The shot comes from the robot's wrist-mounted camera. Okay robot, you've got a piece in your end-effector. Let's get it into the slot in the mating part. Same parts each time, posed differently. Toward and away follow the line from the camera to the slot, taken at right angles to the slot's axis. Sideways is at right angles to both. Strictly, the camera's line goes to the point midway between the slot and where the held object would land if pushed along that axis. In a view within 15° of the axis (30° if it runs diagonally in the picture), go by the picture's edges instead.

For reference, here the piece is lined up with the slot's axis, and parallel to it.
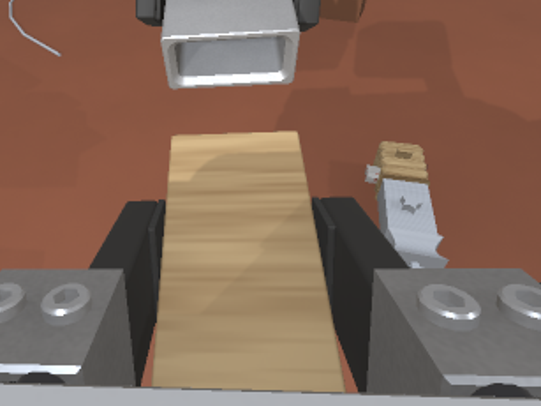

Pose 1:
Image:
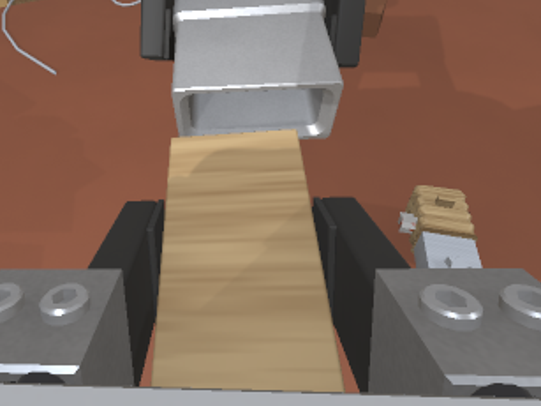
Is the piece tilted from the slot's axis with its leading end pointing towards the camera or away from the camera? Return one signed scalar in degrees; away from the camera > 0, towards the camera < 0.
0

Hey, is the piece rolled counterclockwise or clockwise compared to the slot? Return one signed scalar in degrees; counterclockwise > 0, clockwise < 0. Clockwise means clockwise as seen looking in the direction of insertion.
+3

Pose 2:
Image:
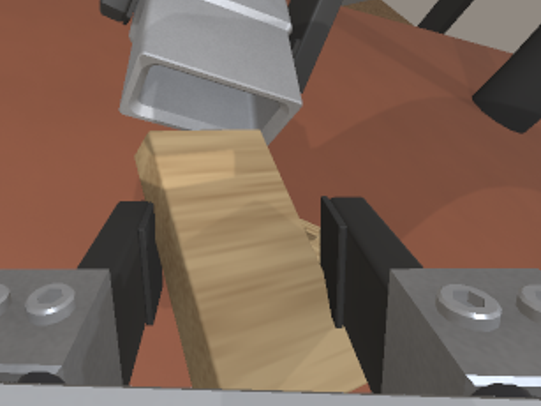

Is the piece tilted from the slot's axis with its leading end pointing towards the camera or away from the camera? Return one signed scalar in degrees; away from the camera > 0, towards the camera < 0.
-11

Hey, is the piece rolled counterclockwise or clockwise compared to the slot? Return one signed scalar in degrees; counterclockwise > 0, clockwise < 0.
-2

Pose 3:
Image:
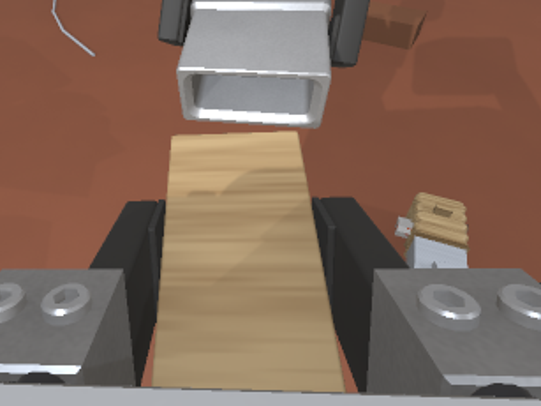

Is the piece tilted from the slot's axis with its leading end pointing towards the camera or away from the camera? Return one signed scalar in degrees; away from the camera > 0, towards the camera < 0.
0

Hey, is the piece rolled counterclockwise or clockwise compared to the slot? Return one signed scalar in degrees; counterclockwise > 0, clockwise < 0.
0

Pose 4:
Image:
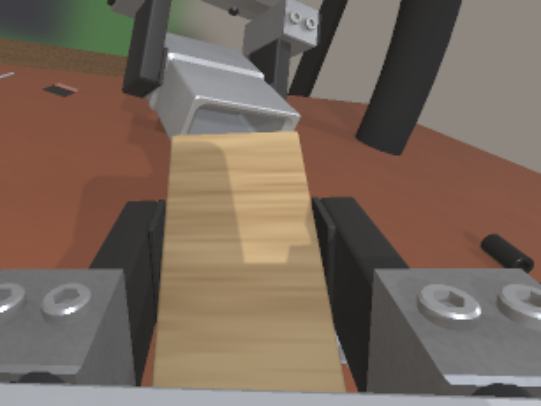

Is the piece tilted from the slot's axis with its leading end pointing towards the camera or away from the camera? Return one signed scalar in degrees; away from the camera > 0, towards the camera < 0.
-3

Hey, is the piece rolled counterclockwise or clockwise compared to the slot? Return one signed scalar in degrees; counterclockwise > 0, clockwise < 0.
+28

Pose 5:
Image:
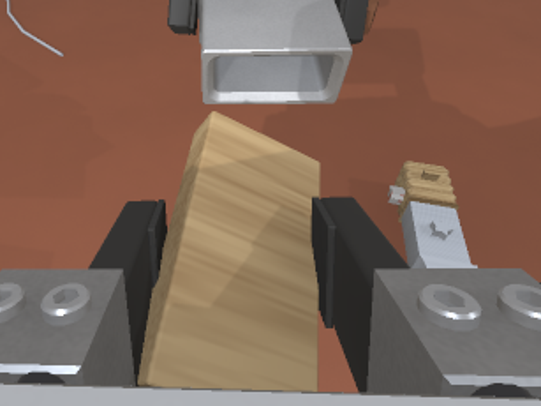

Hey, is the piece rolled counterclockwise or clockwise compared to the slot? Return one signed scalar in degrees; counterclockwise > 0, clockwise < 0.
-27

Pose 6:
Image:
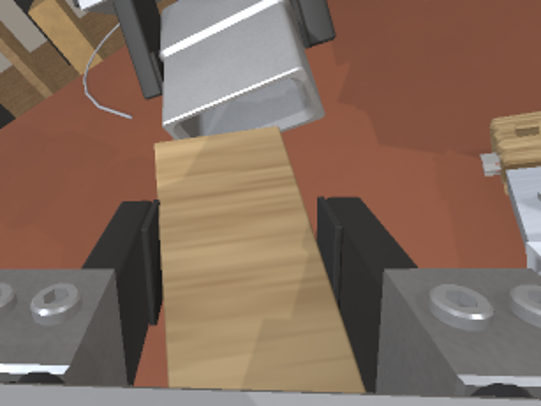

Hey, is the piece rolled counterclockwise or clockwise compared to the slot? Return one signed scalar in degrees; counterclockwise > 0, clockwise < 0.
-25
